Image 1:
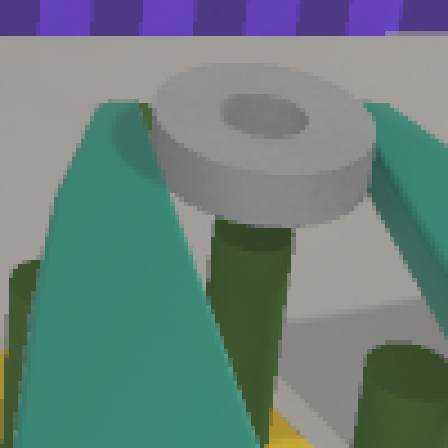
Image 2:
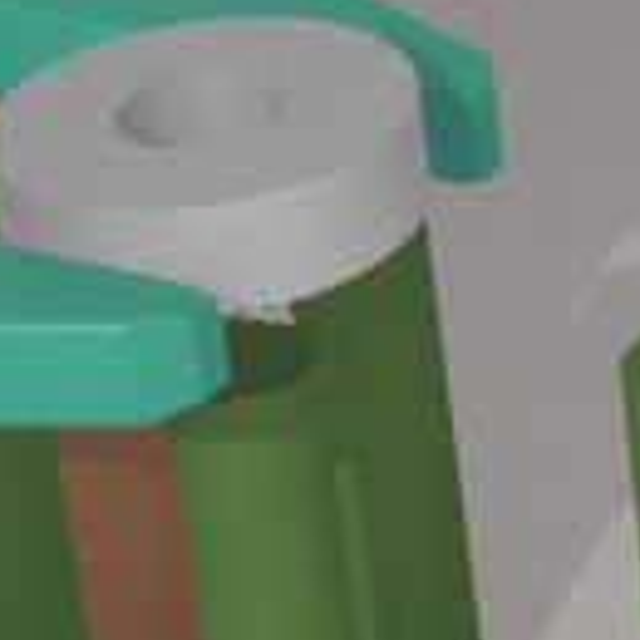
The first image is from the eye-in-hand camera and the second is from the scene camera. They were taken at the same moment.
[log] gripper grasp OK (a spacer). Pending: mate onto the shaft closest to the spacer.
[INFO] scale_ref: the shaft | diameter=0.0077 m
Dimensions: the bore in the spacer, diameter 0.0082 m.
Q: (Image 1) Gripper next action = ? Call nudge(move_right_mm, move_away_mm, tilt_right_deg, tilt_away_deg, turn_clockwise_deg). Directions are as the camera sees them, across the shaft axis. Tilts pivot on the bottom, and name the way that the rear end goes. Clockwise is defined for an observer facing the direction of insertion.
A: nudge(0.4, 0.5, 0, 0, 0)
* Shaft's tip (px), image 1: (253, 229)
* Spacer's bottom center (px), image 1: (257, 167)
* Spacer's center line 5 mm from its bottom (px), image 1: (262, 122)
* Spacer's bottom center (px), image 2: (217, 219)
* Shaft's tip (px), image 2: (237, 360)
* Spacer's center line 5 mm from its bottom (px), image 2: (202, 124)
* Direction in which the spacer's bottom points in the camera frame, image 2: [0.09, 0.91, 0.40]
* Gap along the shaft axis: 7.3 mm
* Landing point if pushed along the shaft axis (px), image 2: (237, 354)
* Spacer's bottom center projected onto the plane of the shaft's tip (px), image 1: (249, 231)
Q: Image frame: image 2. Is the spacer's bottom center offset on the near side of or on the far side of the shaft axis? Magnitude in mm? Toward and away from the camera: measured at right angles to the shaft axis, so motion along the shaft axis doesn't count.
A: Far side, 0.6 mm
